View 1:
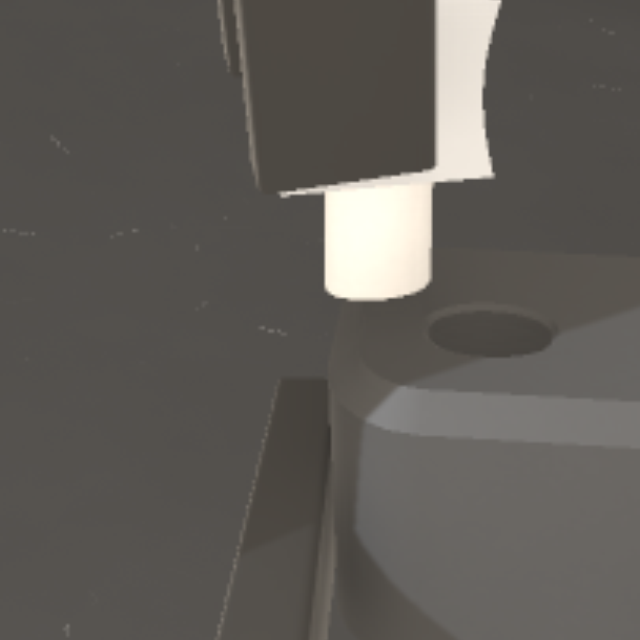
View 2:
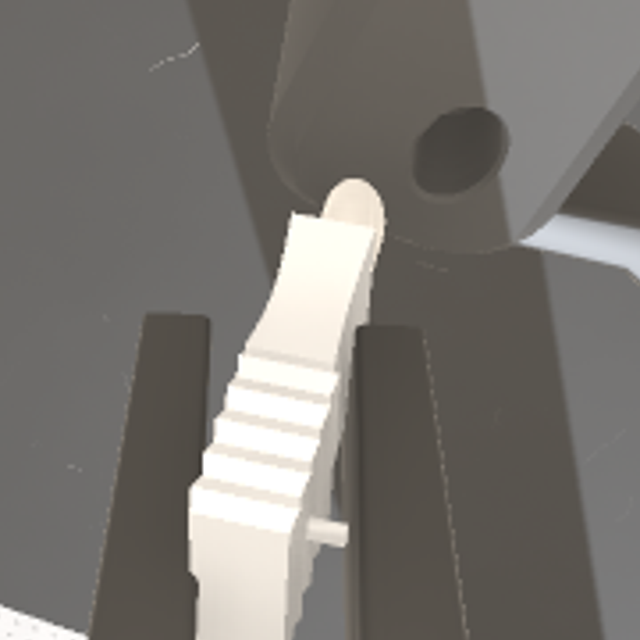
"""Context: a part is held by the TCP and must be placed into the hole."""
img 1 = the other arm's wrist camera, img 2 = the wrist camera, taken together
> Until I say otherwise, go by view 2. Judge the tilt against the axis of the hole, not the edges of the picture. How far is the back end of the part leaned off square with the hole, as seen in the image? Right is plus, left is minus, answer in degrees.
-7°

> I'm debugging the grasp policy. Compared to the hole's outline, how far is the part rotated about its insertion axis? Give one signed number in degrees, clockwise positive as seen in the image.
-20°

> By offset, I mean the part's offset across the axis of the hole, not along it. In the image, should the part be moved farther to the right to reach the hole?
Yes

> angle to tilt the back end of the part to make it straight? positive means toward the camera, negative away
-3°

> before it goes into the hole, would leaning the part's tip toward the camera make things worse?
no

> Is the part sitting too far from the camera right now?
Yes

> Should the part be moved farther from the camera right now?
No

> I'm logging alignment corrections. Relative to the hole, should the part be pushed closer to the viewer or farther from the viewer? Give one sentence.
It should be pushed closer to the viewer.
